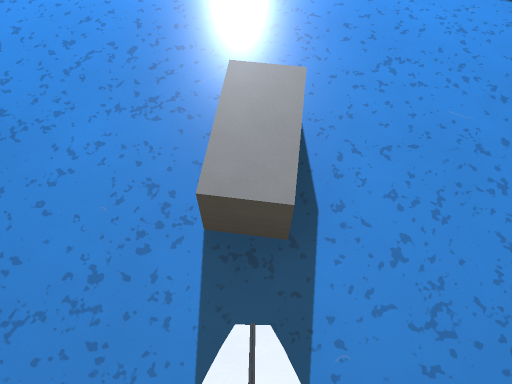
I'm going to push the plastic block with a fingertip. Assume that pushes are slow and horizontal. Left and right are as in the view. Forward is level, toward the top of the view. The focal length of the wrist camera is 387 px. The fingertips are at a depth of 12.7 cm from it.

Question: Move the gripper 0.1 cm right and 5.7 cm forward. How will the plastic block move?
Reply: It slides along with almost no turn.

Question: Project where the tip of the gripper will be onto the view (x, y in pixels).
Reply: (256, 192)

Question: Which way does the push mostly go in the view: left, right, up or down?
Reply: up

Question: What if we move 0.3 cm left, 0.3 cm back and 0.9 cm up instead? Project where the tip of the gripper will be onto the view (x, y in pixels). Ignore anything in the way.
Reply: (241, 341)

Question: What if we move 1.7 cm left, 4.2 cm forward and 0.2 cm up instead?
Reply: (207, 222)
